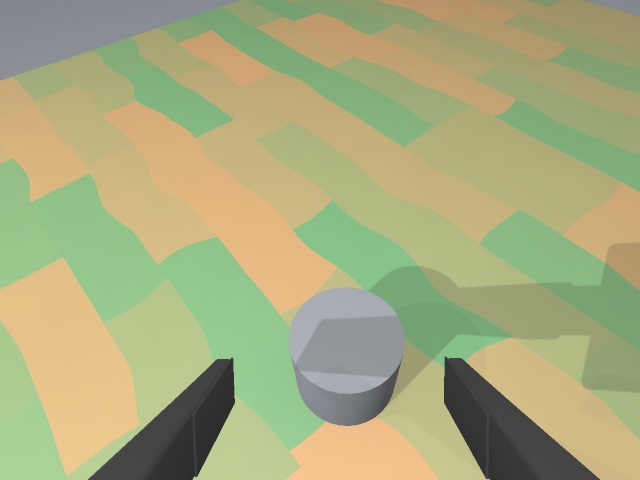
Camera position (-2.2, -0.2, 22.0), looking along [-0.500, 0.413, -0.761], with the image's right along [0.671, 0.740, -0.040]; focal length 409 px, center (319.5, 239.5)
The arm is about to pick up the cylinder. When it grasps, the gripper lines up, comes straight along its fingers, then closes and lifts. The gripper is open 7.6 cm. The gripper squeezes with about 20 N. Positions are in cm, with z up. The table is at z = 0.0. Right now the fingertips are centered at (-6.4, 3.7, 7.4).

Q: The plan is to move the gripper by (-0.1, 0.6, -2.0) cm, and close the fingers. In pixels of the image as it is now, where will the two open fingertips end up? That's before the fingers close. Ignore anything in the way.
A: (255, 388) and (442, 388)

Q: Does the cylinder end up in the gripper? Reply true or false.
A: false
